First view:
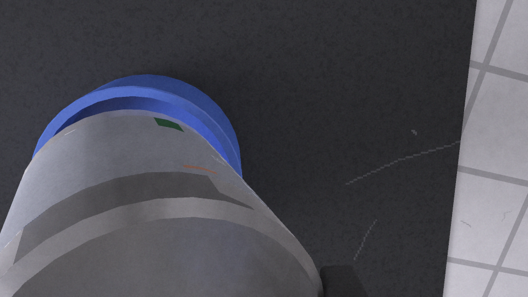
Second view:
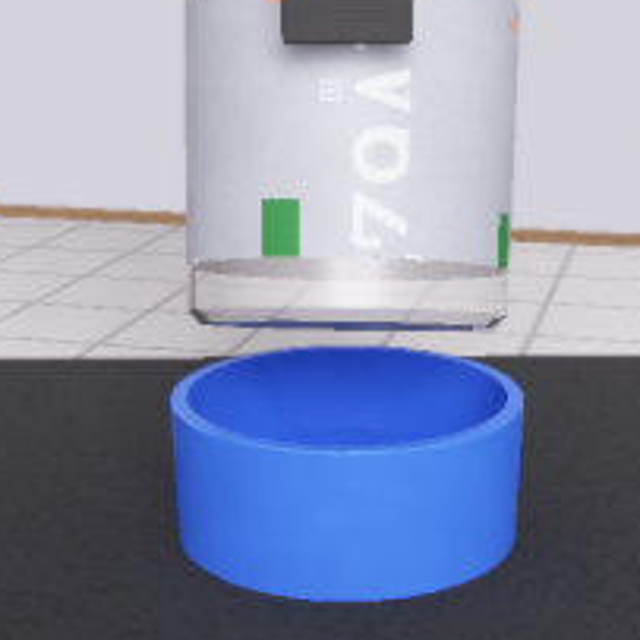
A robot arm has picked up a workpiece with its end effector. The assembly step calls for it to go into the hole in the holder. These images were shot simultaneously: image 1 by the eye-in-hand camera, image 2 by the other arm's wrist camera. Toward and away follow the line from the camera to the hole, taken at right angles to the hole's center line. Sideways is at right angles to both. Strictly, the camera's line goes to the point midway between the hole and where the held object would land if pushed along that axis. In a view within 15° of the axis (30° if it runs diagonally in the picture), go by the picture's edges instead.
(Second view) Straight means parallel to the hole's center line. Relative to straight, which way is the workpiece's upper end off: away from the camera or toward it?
Its upper end is off away from the camera.
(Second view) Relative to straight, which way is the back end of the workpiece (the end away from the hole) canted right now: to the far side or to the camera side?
Far side
